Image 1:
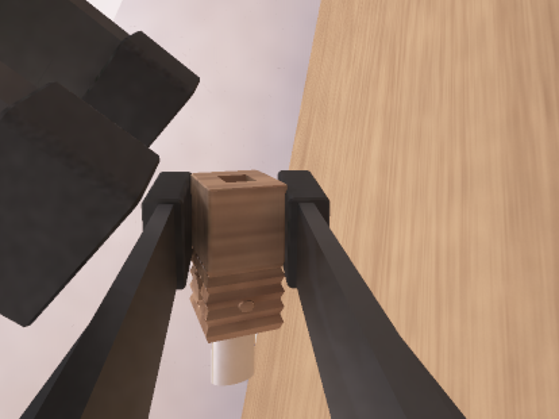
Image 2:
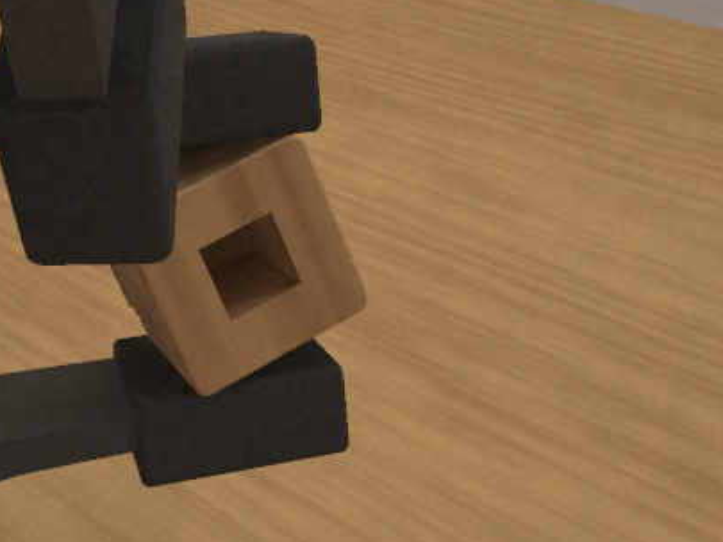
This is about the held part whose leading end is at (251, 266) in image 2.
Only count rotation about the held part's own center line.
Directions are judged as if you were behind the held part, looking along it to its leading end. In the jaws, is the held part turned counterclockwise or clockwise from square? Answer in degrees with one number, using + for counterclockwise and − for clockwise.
-19

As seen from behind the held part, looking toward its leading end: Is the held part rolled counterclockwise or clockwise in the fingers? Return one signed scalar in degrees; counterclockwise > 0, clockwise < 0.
-19

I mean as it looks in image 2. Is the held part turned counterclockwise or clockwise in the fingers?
Counterclockwise

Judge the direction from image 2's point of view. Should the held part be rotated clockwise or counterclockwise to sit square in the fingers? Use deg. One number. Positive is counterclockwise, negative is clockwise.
-19
